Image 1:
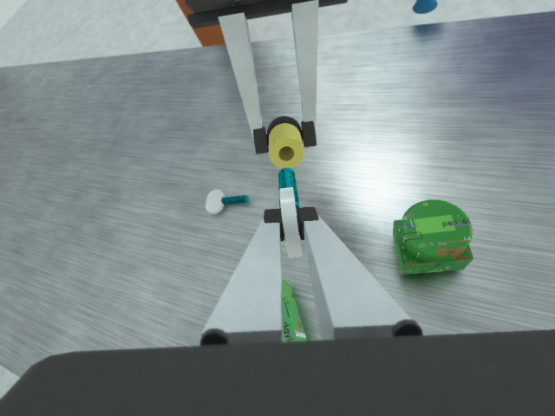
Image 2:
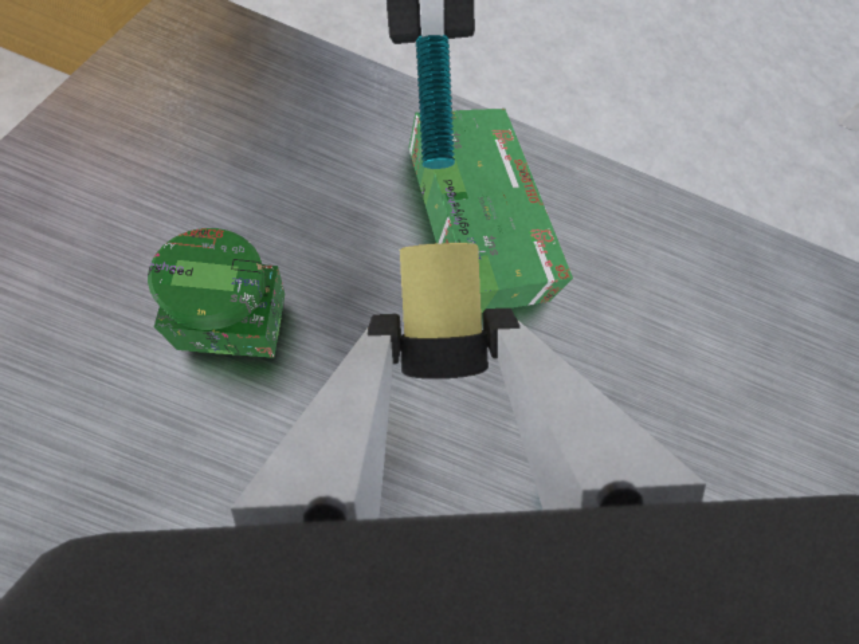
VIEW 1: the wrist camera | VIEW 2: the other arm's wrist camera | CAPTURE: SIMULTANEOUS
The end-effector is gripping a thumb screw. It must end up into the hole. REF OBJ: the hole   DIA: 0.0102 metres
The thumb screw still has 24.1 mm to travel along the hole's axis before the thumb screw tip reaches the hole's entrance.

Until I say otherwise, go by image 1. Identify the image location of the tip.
(286, 174)

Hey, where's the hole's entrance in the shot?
(286, 153)

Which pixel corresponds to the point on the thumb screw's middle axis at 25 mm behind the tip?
(288, 197)

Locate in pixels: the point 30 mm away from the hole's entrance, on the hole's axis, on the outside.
(288, 176)

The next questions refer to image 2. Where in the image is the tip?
(438, 164)

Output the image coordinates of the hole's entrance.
(438, 247)

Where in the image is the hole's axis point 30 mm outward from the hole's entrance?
(433, 142)

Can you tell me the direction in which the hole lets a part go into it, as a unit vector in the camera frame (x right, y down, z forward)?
[0.05, 1.00, 0.08]

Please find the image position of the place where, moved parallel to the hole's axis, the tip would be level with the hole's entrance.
(442, 247)

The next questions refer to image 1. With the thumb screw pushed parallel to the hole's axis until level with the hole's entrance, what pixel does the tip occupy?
(284, 156)

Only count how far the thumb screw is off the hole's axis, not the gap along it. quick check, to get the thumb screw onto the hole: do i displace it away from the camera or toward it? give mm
toward the camera, 2 mm

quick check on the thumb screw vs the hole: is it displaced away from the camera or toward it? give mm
away from the camera, 2 mm

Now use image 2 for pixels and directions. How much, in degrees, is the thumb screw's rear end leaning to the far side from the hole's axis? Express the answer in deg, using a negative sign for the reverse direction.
0
